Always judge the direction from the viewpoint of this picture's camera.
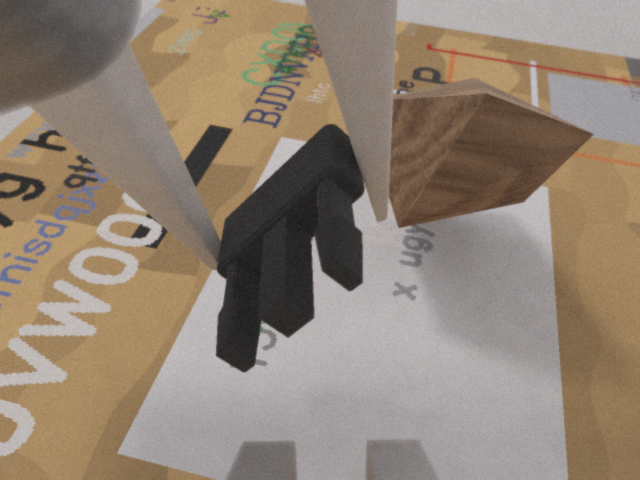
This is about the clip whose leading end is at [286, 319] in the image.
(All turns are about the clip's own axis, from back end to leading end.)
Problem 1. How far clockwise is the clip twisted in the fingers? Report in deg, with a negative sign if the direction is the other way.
-27.3
